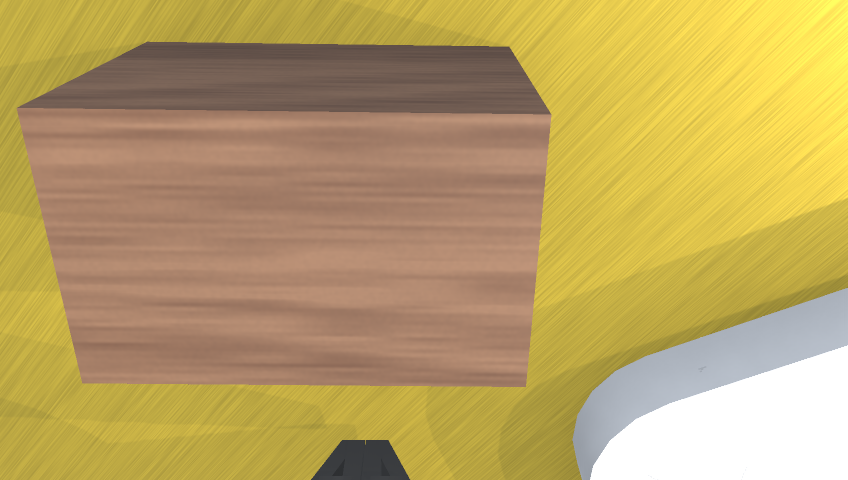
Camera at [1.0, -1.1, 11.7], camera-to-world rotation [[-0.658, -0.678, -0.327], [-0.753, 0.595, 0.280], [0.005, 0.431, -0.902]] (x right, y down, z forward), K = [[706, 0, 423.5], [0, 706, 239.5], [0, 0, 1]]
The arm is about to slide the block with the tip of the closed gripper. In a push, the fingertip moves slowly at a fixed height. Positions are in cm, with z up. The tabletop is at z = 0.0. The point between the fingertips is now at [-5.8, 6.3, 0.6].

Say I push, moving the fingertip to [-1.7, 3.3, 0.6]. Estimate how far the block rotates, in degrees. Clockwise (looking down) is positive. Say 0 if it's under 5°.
0
